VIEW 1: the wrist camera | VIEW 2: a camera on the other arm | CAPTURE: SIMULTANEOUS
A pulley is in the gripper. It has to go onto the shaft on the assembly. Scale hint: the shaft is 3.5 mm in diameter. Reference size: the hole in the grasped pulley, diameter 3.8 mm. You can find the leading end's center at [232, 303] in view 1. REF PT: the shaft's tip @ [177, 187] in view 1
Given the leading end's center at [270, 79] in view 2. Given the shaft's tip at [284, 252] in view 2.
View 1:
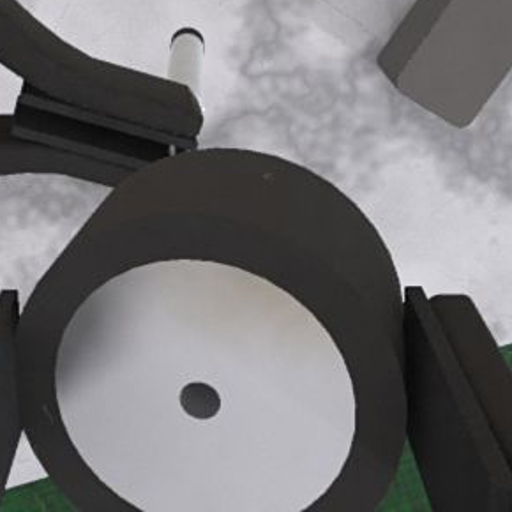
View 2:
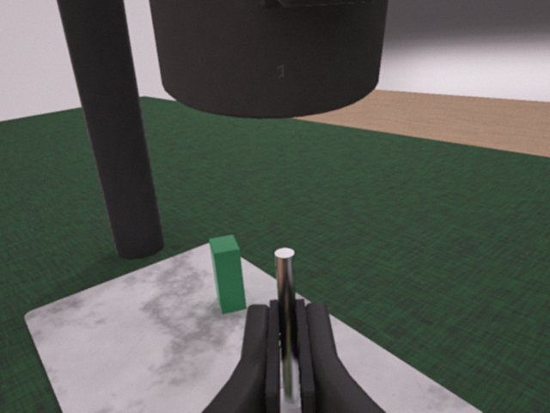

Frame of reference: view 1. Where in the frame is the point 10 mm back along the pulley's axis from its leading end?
[216, 351]
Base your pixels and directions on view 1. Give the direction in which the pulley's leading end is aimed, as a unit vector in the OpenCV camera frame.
[0.22, -0.25, 0.94]
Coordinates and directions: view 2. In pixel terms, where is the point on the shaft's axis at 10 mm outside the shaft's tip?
[282, 201]
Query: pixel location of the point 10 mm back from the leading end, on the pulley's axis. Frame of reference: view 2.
[269, 15]
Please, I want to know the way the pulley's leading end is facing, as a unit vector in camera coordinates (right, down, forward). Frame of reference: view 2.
[0.01, 0.83, 0.56]
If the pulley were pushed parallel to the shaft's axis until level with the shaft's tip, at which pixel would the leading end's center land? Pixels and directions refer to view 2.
[278, 236]
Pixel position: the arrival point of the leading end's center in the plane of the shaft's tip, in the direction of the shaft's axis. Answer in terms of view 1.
[226, 195]
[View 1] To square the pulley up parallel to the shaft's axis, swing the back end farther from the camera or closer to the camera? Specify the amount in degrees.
1° farther
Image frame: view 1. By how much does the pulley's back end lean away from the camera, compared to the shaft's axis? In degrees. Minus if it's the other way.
-1
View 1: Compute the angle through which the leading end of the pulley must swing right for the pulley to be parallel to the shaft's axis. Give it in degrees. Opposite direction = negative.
-11
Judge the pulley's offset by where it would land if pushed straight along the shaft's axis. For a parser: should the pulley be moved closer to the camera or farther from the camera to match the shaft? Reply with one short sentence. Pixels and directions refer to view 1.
It should be moved closer to the camera.
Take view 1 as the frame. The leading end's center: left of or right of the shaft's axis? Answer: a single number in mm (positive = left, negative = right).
-7
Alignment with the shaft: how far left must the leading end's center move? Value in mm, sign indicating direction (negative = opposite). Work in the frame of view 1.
7
